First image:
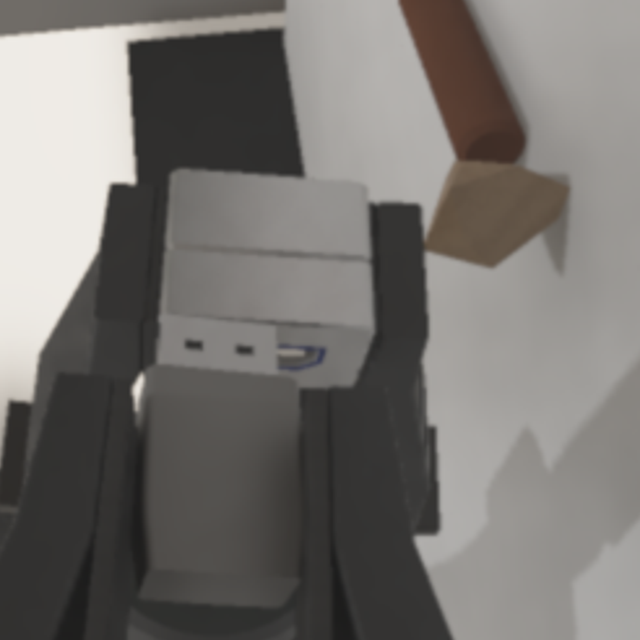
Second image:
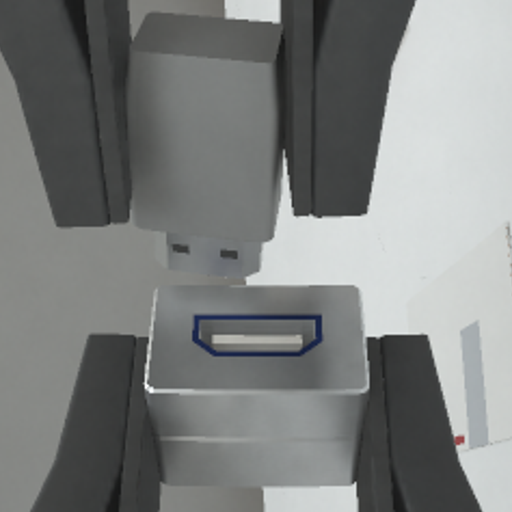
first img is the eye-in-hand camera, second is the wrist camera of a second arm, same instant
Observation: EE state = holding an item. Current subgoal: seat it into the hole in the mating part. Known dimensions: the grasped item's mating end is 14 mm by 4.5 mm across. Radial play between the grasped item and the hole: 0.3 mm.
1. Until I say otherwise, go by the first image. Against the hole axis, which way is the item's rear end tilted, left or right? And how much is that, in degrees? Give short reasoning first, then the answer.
Tip at (215, 328)
30 mm back along its center line: (217, 554)
If it were straight, that would be at (205, 561)
The difference has a component of 11.8 px right
At about 9.23 px/mm, that's 11.8 / 9.23 = 1.3 mm
Its rear end leans asin(1.3 / 30) = 2° that way, so its tip points left
So: 2° right
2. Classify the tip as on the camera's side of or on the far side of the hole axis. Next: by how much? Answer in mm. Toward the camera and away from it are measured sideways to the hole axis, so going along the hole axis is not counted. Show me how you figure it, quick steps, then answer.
The first image: tip at (215, 328), hole at (261, 356)
The second image: tip at (207, 264), hole at (257, 335)
Let g be the gap along the axis, d the offset away from the first image's camera, and s the offset to the right in the first image
s ≈ -5.9 mm
In the first image it looks -3.3 mm out along the axis: 0.88 g + 0.47 d + 0.01 s = -3.3
In the second image it looks 9.5 mm out along the axis: 0.63 g - 0.78 d + 0.04 s = 9.5
Solving: g = 2.1 mm, d = -10.8 mm
So: 10.8 mm to the camera's side
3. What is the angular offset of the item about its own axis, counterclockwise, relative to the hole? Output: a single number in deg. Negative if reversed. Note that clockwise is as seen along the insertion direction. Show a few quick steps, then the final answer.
Across its tip, its midline runs from (159, 322) to (271, 333)
Matched to the hole, that would run from (158, 326) to (272, 330)
So it's rolled about 7° clockwise
So: -7
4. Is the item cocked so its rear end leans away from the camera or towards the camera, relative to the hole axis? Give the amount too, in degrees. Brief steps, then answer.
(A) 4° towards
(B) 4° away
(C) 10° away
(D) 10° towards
If it were straight, the item would be seen about 60° from end-on
It's seen about 56° from end-on
Its rear end leans 60 - 56 = 4° towards the camera, so its tip points away from the camera
So: A
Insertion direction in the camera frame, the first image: [0.01, -0.73, 0.68]
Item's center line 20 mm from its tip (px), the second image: (207, 140)
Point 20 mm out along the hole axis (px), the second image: (255, 222)
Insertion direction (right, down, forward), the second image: [0.00, 0.81, 0.59]
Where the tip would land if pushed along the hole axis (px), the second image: (208, 275)
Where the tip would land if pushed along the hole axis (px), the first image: (216, 313)
